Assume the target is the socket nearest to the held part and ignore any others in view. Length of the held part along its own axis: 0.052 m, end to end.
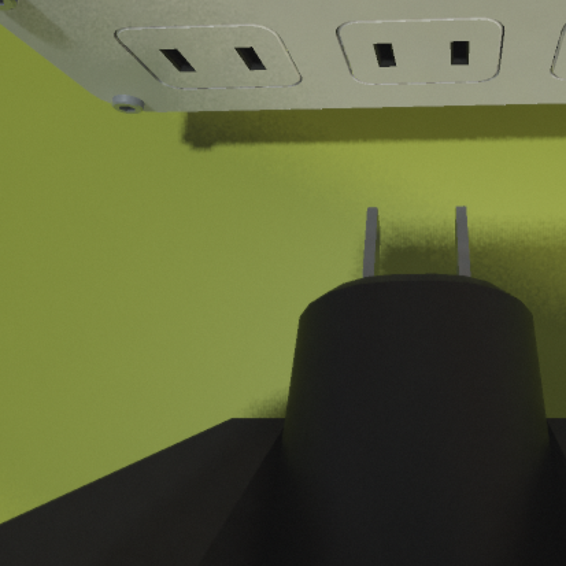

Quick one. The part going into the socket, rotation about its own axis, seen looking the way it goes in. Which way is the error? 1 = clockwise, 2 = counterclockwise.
1

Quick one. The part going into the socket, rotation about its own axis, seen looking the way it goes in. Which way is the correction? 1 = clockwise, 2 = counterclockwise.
2

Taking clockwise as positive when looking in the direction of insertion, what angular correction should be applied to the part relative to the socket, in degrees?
-3°

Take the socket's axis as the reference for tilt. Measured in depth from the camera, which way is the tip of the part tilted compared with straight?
Away from the camera

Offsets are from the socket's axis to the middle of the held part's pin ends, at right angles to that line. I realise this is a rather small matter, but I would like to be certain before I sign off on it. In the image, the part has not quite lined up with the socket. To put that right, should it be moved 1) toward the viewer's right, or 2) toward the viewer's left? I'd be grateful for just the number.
1

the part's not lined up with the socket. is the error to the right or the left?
to the left

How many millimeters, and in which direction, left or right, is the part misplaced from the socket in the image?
0.7 mm, left

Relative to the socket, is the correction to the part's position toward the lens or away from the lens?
Away from the lens
